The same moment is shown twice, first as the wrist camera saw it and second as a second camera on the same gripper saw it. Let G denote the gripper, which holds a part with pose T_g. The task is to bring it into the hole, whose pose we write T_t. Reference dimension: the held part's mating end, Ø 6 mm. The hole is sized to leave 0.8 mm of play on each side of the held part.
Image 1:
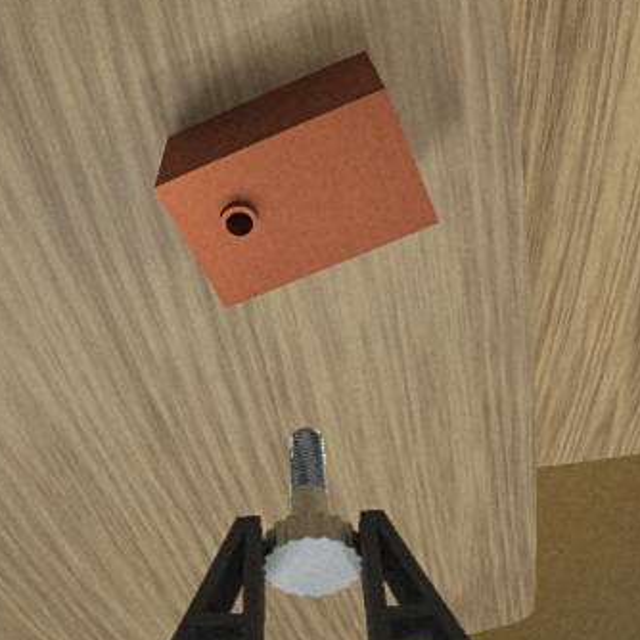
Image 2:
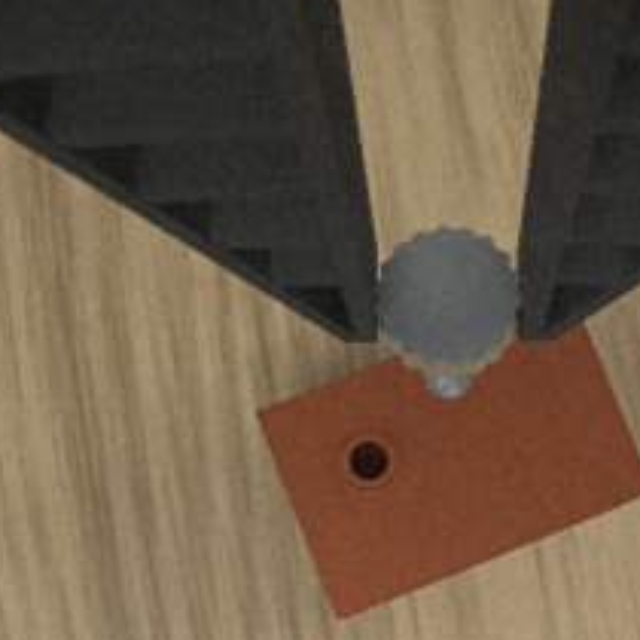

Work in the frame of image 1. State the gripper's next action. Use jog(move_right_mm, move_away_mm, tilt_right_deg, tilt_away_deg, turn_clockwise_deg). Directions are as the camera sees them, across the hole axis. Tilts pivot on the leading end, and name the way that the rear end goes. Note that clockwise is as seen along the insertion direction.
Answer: jog(-12.6, 0.9, 2, 4, 0)
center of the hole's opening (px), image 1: (239, 224)
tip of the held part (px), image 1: (306, 439)
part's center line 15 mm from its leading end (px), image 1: (309, 500)
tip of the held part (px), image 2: (448, 374)
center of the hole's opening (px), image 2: (368, 460)
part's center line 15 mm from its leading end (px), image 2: (448, 337)
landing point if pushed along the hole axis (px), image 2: (436, 458)
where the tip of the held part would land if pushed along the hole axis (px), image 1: (286, 220)
